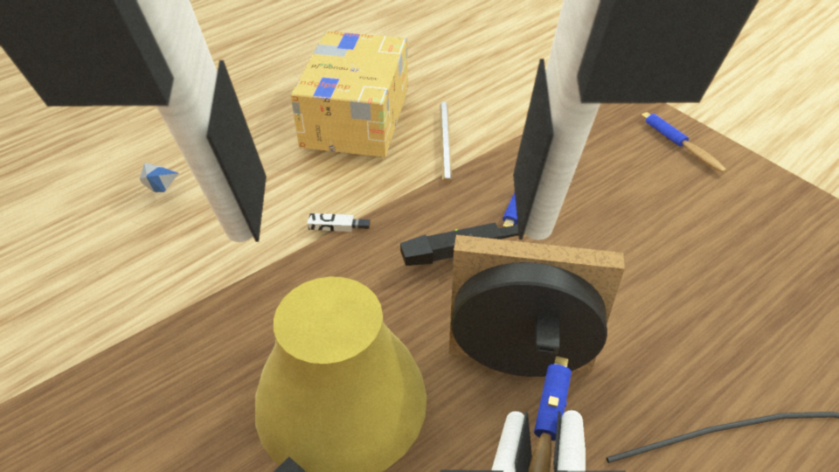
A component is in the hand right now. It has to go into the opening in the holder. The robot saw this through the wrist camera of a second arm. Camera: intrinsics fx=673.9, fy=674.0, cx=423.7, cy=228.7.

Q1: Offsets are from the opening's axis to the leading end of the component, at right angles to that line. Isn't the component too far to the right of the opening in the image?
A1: Yes
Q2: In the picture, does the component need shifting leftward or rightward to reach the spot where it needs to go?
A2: It needs shifting leftward.
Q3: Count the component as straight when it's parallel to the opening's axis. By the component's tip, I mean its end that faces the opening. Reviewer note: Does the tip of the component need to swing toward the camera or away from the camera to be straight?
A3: The tip needs to swing 4° toward the camera.
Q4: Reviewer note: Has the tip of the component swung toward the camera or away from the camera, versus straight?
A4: The tip has swung 4° away from the camera.
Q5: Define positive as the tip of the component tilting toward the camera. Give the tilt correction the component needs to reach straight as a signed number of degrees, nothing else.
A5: 4
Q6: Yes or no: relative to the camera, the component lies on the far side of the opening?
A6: Yes
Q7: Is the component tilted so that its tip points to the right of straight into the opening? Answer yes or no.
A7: yes
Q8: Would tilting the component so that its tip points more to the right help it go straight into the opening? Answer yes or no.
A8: no
